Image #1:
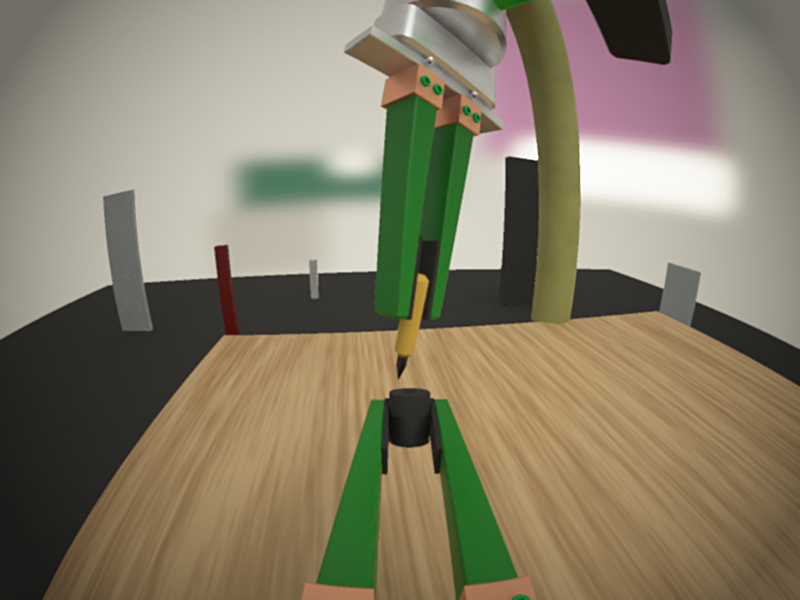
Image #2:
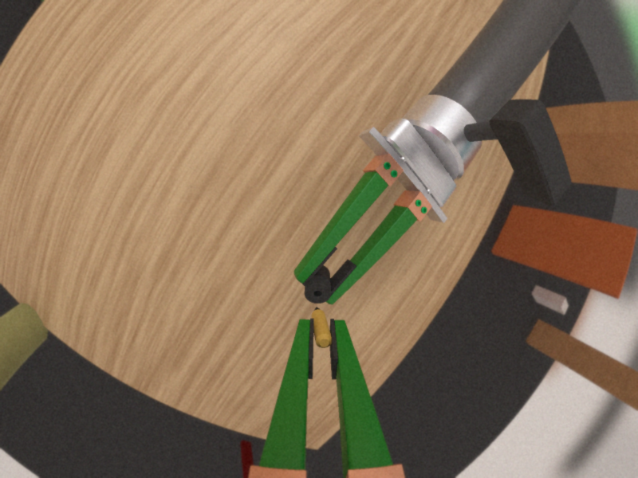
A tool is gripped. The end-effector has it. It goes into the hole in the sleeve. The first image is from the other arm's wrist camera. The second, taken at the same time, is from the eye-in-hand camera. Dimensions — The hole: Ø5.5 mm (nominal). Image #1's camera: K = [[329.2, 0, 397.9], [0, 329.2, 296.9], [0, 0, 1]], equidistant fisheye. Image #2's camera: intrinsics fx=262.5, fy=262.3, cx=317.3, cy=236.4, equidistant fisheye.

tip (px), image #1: (398, 379)
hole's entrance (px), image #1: (409, 391)
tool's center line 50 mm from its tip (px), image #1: (418, 275)
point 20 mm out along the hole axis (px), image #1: (409, 348)
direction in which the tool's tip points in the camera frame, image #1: [-0.18, 0.96, 0.22]
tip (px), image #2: (316, 307)
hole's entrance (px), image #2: (317, 294)
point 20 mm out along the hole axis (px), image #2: (317, 313)
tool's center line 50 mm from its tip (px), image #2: (324, 342)
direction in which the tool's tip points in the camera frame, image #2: [-0.09, -0.13, 0.99]
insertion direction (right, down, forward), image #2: [0.01, -0.46, 0.89]
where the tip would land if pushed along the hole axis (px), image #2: (316, 302)
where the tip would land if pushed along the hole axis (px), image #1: (398, 389)
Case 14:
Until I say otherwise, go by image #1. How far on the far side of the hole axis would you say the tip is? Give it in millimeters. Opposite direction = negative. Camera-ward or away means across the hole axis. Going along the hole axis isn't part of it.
6.3
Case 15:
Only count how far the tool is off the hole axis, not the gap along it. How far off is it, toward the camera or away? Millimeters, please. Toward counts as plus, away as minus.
-6.3 mm
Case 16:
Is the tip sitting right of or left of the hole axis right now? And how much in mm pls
left, 5.2 mm
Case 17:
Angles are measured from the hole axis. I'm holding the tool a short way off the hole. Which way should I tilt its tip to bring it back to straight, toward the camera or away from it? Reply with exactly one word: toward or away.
toward
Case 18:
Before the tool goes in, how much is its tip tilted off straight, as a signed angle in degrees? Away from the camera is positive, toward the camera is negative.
+18°
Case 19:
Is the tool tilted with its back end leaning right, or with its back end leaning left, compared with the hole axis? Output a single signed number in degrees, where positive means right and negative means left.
10
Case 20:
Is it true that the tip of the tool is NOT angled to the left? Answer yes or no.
no
